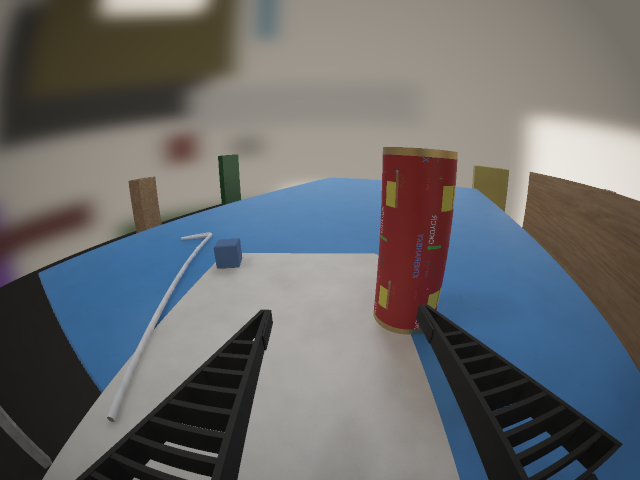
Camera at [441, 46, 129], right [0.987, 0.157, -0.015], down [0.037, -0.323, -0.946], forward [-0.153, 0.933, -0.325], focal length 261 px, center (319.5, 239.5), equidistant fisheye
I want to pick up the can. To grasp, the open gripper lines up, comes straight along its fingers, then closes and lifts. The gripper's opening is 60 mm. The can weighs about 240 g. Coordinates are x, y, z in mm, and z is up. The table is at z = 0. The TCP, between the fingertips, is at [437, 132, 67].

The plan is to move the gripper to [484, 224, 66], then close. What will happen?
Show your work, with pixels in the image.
Open fingertips: [378, 245] and [453, 243]
Their height above the table: 66 mm
Way in: clear.
The fingers overlap it by 20 mm from their tips.
Width at the pads: 50 mm
Once gripped, the pads press on it about 10° from head-on.
Weight: about 240 g
Center of mass: [414, 240]
The pads can hold that.
Answer: It's held firmly, and lifts cleanly.

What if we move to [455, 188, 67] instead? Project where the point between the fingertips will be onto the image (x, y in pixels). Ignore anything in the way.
[381, 262]

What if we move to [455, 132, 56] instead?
[386, 338]

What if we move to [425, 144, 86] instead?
[321, 258]
